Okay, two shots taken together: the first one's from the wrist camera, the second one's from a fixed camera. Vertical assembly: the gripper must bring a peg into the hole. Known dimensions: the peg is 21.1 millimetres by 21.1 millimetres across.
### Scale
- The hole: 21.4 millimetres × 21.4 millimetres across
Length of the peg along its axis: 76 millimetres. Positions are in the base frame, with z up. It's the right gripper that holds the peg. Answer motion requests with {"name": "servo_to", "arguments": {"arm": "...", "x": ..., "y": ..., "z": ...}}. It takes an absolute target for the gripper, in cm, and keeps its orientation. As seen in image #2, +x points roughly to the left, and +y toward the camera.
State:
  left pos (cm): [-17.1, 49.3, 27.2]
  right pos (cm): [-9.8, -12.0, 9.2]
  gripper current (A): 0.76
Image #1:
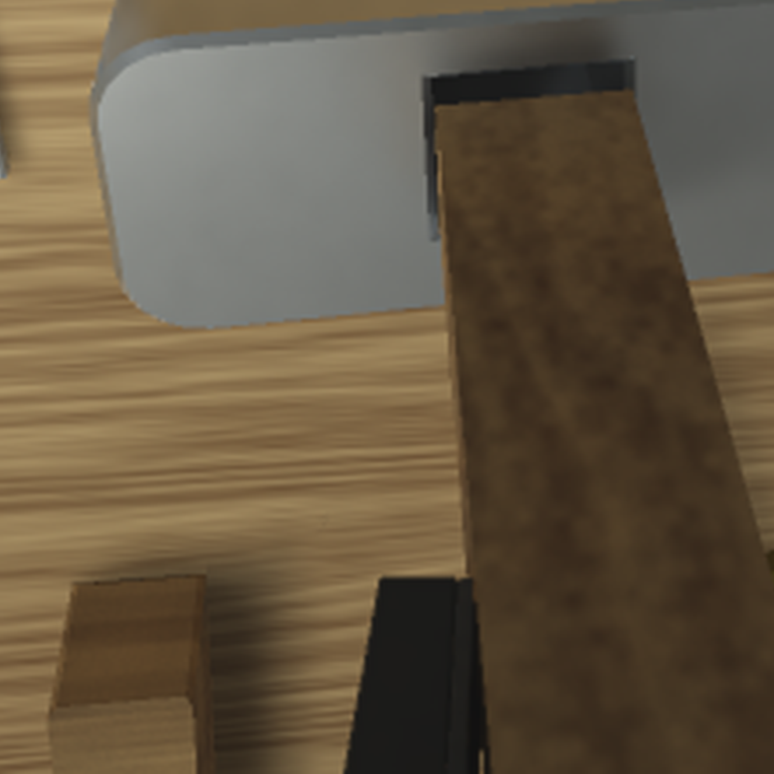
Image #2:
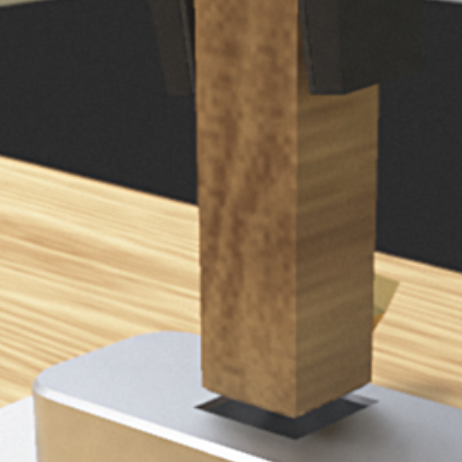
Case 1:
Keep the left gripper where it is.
{"name": "servo_to", "arguments": {"arm": "left", "x": -17.1, "y": 49.3, "z": 27.2}}
